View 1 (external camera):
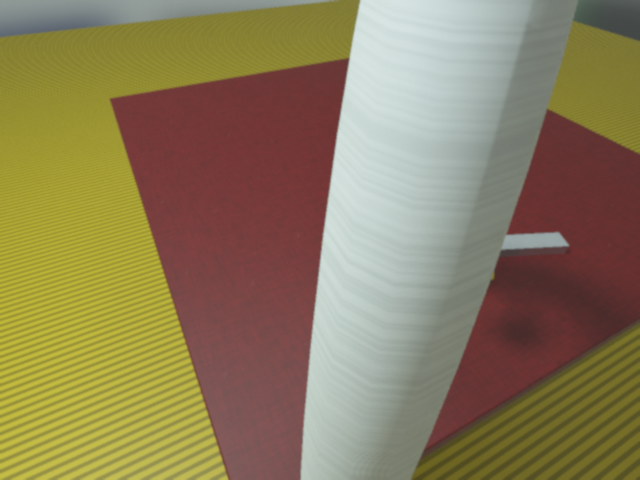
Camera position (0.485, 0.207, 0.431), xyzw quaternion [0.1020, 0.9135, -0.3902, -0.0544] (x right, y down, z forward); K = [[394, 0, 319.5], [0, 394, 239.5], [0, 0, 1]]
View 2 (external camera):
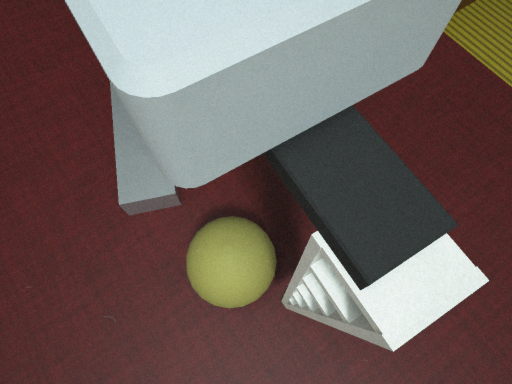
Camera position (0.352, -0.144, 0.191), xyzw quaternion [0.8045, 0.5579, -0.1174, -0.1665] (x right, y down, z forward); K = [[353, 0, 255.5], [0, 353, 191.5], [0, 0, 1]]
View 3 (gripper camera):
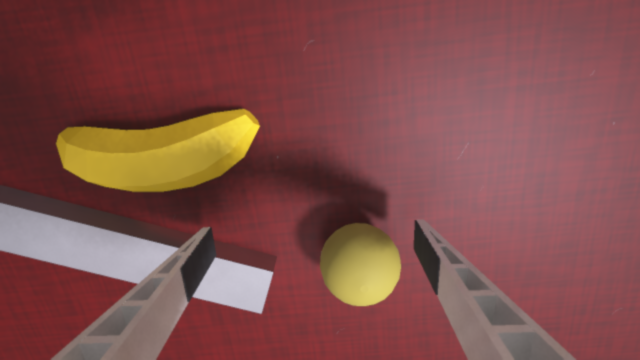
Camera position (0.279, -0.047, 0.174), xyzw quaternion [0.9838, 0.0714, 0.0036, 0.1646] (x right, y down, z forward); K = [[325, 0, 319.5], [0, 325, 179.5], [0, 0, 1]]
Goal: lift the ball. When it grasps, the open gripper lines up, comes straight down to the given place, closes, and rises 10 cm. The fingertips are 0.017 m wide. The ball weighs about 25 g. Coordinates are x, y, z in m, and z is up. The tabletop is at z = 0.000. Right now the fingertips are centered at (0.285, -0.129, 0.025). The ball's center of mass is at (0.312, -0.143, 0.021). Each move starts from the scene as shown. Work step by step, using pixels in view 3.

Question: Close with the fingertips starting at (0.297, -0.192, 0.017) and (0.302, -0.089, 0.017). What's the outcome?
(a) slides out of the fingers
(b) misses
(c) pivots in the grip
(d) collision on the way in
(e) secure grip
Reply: Open fingertips: (319, 326) and (358, 164)
Their height above the table: 0.017 m
Way in: clear.
The fingers overlap it by 0.025 m from their tips.
Width at the pads: 0.041 m
Once gripped, the pads press on it about 10° from head-on.
Weight: about 25 g
Center of mass: (359, 263), 0.013 m horizontally from the middle of where it's gripped
The pads can hold that.
Answer: e

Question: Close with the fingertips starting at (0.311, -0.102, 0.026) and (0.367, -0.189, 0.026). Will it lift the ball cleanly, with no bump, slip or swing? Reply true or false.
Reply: Open fingertips: (372, 197) and (438, 347)
Their height above the table: 0.026 m
Way in: clear.
The fingers overlap it by 0.013 m from their tips.
They only catch its edge, so the first finger pushes it aside.
Answer: false

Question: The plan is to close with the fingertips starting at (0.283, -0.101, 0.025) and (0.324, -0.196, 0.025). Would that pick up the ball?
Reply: Open fingertips: (316, 186) and (362, 346)
Their height above the table: 0.025 m
Way in: clear.
The fingers overlap it by 0.018 m from their tips.
Width at the pads: 0.041 m
Once gripped, the pads press on it about 10° from head-on.
Weight: about 25 g
Center of mass: (359, 263), 0.010 m horizontally from the middle of where it's gripped
The pads can hold that.
Answer: Yes

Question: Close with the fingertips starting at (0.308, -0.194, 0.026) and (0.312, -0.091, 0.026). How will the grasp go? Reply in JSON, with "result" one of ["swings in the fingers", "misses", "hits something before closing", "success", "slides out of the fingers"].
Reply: Open fingertips: (336, 342) and (380, 176)
Their height above the table: 0.026 m
Way in: clear.
The fingers overlap it by 0.017 m from their tips.
Width at the pads: 0.041 m
Once gripped, the pads press on it about 10° from head-on.
Weight: about 25 g
Center of mass: (359, 263), 0.002 m horizontally from the middle of where it's gripped
The pads can hold that.
Answer: {"result": "success"}

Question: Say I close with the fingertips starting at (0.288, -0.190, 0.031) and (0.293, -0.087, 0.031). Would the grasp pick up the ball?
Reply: Open fingertips: (303, 339) and (342, 165)
Their height above the table: 0.031 m
Way in: clear.
The fingers overlap it by 0.007 m from their tips.
They meet a corner or a slope.
That's too steep for friction to hold.
Answer: No.

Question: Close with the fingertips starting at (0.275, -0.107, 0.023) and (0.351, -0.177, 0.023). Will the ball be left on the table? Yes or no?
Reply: Open fingertips: (299, 194) and (414, 324)
Their height above the table: 0.023 m
Way in: clear.
The fingers overlap it by 0.020 m from their tips.
Width at the pads: 0.042 m
Once gripped, the pads press on it about 10° from head-on.
Weight: about 25 g
Center of mass: (359, 263), 0.001 m horizontally from the middle of where it's gripped
The pads can hold that.
Answer: No
